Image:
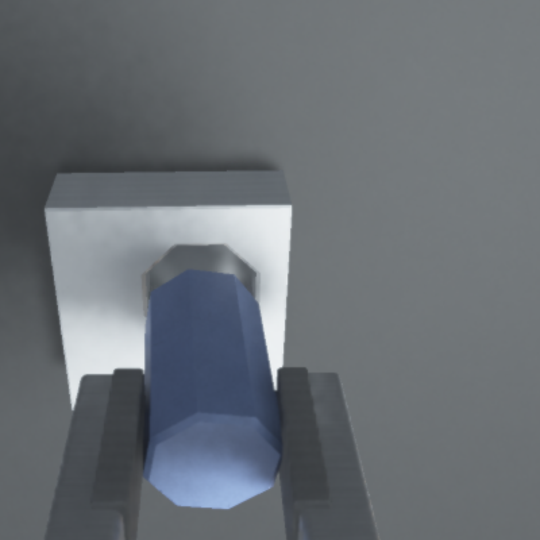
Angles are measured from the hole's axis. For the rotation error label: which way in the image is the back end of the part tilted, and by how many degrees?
Right, 2°
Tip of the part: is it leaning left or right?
Left.
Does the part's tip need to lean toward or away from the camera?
It needs to lean away from the camera.
